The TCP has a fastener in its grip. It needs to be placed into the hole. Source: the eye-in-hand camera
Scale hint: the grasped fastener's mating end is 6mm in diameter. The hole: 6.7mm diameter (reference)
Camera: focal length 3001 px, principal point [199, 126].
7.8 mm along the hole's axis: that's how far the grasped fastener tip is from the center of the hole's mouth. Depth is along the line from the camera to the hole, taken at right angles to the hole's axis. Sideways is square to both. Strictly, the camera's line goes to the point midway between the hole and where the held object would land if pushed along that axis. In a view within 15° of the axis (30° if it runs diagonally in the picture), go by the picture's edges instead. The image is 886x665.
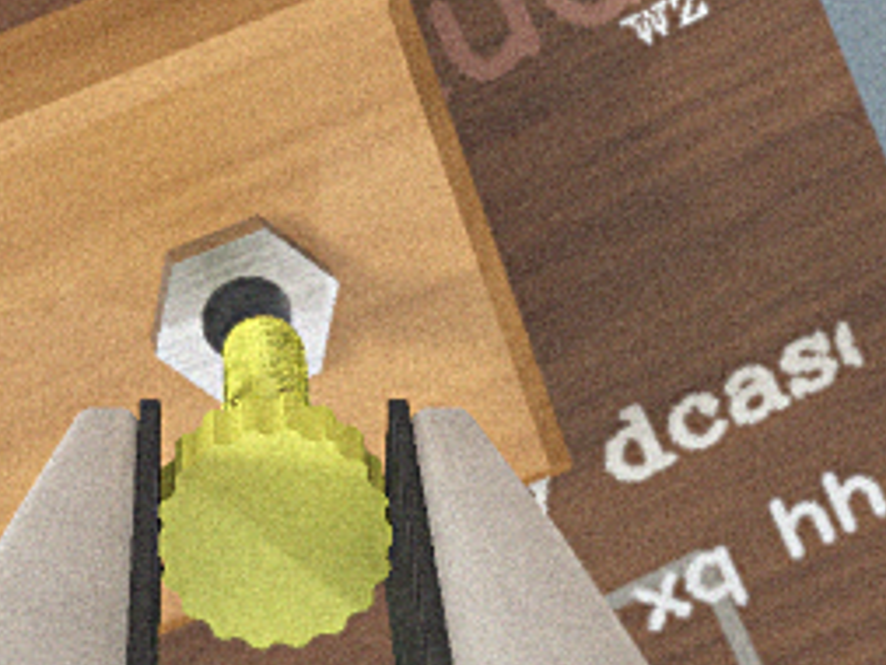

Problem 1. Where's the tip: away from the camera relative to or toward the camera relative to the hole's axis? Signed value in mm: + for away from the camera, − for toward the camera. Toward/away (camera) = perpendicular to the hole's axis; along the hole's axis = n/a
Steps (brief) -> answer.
Tip at [264, 354], hole at [247, 319]
Gap along the axis ≈ 7.8 mm
Pushed straight in, it lands at [244, 310]
Its miss has a component of 8.7 px toward the camera
Scale that way ≈ 12.62 px/mm
Offset = 8.7 / 12.62 = 0.7 mm
Final answer: -0.7
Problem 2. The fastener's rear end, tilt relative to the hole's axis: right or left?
Left
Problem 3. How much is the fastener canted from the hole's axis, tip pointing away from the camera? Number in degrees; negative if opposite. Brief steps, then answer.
Tip at [264, 354]
20 mm back along its center line: [270, 472]
If it were straight, that would be at [321, 483]
The difference has a component of 28.4 px toward the camera
At about 14.03 px/mm, that's 28.4 / 14.03 = 2.0 mm
Its rear end leans asin(2.0 / 20) = 6° that way, so its tip points away from the camera
Final answer: +6
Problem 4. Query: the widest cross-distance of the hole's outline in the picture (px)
93 px
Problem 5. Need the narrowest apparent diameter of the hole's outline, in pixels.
84 px
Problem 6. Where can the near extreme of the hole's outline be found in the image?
[229, 280]
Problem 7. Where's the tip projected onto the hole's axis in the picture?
[266, 363]
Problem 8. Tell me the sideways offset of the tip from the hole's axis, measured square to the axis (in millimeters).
0.7 mm
